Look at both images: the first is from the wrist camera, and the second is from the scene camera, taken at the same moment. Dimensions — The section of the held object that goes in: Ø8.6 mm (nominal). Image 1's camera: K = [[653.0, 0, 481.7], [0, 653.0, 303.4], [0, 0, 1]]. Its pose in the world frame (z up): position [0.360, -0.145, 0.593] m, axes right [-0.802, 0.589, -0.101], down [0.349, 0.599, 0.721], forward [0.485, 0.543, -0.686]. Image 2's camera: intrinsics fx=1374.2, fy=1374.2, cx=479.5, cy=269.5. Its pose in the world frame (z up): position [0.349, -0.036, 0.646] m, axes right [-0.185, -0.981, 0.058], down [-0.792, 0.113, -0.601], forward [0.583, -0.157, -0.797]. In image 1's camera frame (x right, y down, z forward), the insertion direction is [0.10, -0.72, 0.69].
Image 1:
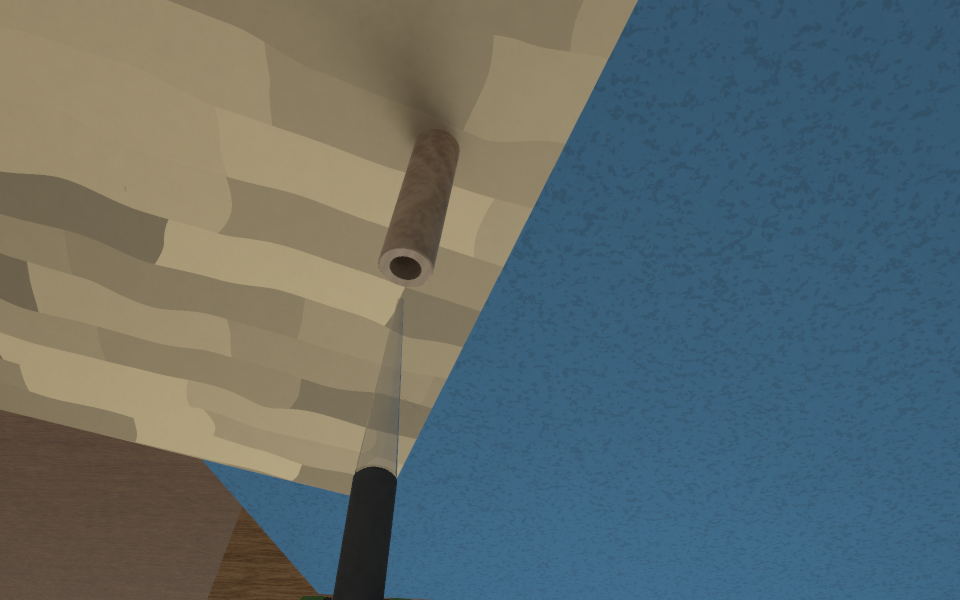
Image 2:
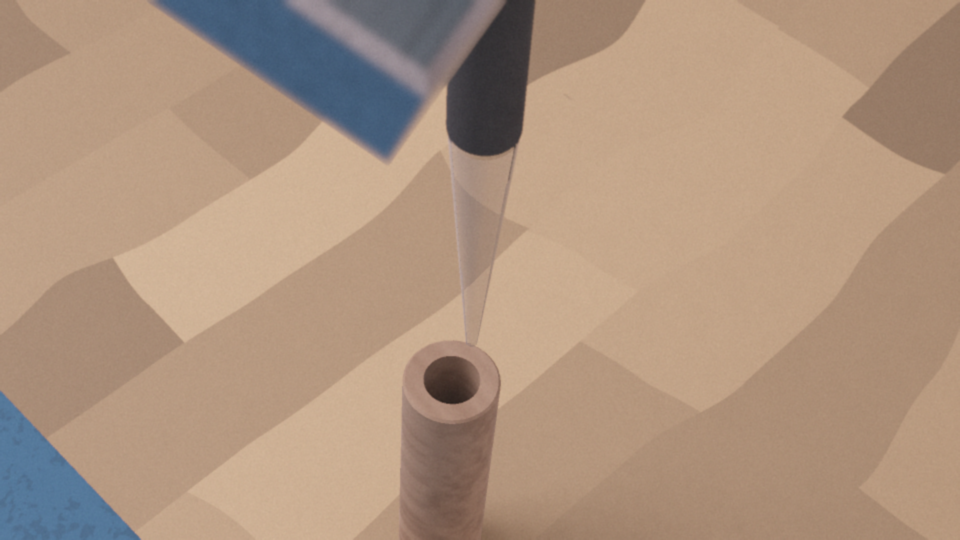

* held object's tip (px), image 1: [400, 300]
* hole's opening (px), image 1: [405, 268]
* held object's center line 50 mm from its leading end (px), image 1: [376, 473]
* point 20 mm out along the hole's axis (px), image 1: [391, 321]
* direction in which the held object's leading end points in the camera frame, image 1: [0.01, -0.71, 0.70]
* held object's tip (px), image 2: [471, 341]
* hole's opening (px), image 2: [451, 379]
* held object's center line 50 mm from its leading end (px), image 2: [484, 133]
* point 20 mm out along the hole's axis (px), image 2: [457, 306]
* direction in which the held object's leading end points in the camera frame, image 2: [-0.03, 0.53, 0.85]
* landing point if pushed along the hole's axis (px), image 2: [466, 397]
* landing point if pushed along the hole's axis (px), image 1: [411, 259]

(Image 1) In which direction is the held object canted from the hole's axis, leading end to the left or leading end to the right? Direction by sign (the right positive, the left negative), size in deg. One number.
-4.6

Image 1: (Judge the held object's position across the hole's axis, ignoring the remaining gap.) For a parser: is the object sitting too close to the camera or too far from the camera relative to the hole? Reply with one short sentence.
It is too close to the camera.

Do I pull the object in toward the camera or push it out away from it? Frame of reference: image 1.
Push it out away from the camera, 3.8 mm.

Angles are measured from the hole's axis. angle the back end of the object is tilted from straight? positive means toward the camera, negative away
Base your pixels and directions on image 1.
+2.2°

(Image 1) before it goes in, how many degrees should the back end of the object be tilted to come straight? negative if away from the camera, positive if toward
-2.2°

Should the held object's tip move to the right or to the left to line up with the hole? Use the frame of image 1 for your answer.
left

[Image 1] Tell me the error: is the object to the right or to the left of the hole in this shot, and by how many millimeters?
To the right, 0.9 millimeters

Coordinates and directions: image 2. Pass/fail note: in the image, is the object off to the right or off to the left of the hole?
Off to the right
